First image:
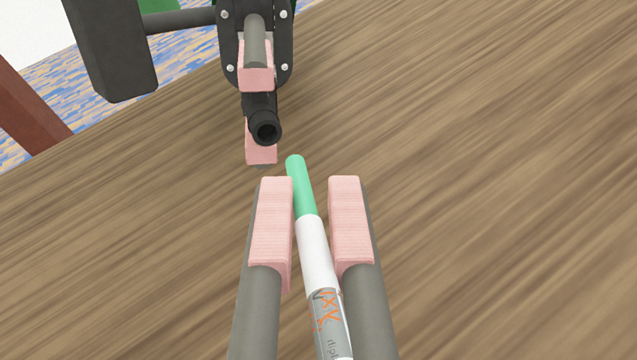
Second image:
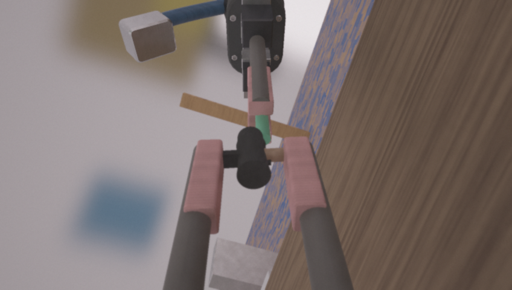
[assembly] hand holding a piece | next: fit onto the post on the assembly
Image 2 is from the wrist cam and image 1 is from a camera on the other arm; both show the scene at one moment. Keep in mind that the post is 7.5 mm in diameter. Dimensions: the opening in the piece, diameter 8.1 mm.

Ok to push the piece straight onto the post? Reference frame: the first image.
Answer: Not yet. Swing the piece's rear end 6.8 degrees right, pivoting on its leading end. Shift the piece 8.6 mm right and 7.9 mm to the far side. Then push it straight on.
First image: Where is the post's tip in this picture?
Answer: (294, 162)
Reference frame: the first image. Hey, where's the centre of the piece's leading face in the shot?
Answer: (267, 133)
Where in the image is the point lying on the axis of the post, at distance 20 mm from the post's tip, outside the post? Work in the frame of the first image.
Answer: (289, 136)
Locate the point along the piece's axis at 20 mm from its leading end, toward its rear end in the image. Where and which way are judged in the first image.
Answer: (259, 113)
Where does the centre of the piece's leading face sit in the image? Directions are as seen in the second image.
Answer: (250, 137)
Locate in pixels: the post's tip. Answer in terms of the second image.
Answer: (263, 139)
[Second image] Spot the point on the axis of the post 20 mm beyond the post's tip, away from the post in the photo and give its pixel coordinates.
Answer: (265, 163)
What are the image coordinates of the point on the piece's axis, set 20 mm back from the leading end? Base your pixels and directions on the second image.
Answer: (252, 160)
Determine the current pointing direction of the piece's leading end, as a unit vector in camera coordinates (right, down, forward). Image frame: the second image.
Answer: [-0.06, -0.49, 0.87]
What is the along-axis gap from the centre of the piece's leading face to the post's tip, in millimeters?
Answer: 11.9
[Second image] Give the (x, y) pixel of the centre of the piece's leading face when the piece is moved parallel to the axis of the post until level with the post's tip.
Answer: (249, 124)
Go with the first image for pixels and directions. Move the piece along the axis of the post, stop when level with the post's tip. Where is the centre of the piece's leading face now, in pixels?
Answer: (269, 149)
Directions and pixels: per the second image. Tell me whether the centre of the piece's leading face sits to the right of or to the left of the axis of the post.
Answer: left
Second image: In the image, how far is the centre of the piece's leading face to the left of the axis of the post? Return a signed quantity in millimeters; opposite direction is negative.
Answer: 6.5
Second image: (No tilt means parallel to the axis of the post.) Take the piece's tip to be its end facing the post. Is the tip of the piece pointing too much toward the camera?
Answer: No
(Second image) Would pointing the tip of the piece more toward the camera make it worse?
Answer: No
